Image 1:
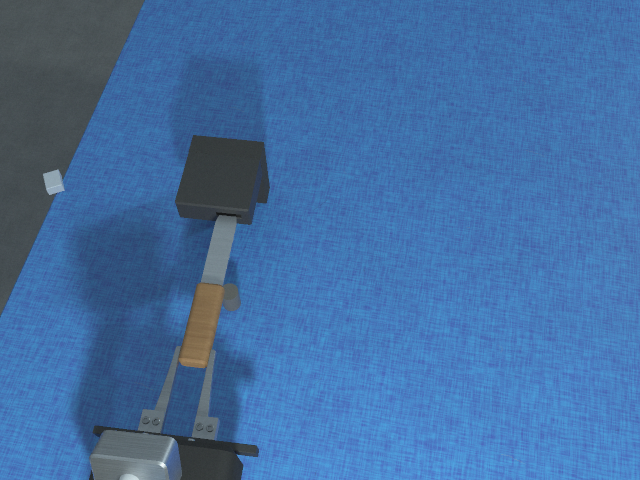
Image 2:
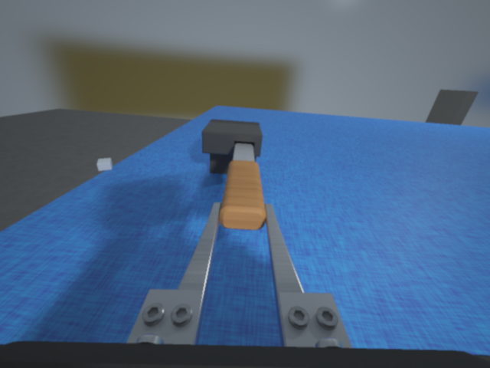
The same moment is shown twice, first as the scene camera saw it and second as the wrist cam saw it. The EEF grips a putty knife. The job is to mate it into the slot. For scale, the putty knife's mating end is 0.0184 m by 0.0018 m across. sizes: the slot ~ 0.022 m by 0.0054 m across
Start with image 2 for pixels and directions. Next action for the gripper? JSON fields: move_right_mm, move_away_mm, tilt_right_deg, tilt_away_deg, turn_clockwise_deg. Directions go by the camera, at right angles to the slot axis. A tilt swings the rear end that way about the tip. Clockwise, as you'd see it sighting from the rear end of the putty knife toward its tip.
{"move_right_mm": 0.2, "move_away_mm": 0.7, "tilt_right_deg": 0, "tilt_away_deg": 0, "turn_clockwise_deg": 0}
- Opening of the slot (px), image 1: (228,215)
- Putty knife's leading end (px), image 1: (227,216)
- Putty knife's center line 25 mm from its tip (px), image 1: (221,240)
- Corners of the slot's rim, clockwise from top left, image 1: (215,212), (240,215), (241,218), (216,215)
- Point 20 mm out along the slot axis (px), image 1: (223,235)
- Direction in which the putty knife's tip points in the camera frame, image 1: [0.14, -0.85, 0.51]
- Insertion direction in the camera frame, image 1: [0.14, -0.85, 0.51]
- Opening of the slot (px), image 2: (244,144)
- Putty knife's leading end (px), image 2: (244,144)
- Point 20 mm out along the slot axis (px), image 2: (244,150)
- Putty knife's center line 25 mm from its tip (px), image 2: (243,151)
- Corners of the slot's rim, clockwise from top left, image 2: (234,141), (254,142), (254,147), (234,146)
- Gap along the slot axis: 0.12 cm
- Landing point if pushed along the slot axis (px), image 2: (244,143)
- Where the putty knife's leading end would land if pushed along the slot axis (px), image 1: (228,215)
